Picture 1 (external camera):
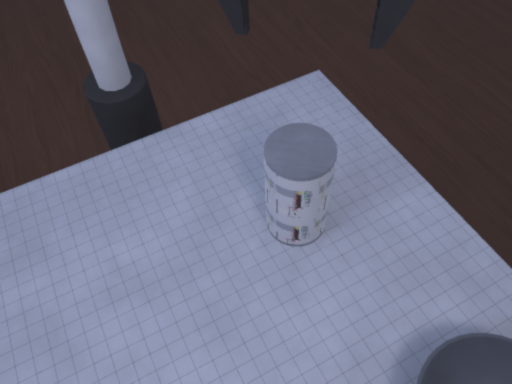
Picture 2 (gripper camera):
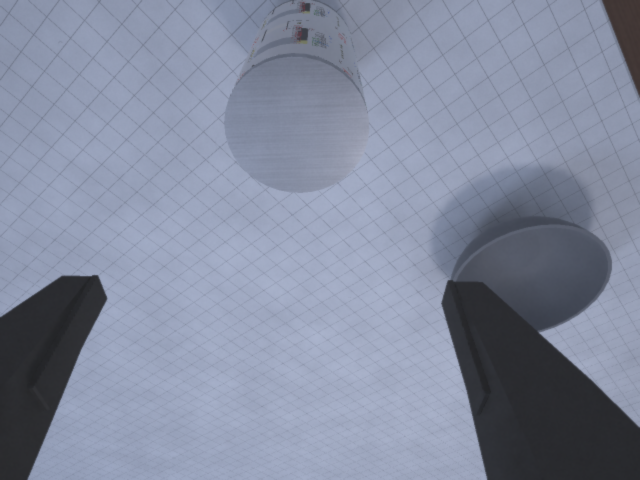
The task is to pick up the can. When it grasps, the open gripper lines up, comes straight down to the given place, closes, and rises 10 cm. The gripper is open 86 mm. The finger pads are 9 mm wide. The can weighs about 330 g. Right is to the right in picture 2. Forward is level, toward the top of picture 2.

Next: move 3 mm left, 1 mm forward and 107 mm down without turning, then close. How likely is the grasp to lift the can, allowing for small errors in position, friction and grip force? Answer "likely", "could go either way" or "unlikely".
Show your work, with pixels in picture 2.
Open fingertips: [189, 112] and [384, 116]
Their height above the table: 124 mm
Way in: clear.
Between the pads: nothing. They close 2 mm short of it.
Answer: unlikely

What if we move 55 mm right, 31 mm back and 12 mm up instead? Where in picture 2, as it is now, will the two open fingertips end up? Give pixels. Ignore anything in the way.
[320, 396] and [631, 400]

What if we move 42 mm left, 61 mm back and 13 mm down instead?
[51, 382] and [289, 385]

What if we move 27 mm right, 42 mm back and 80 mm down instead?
[259, 228] and [449, 231]

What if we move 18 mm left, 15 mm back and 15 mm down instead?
[76, 286] and [363, 290]

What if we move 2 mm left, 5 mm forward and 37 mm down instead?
[138, 190] and [414, 195]

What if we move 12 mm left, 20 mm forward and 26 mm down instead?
[73, 163] and [390, 169]
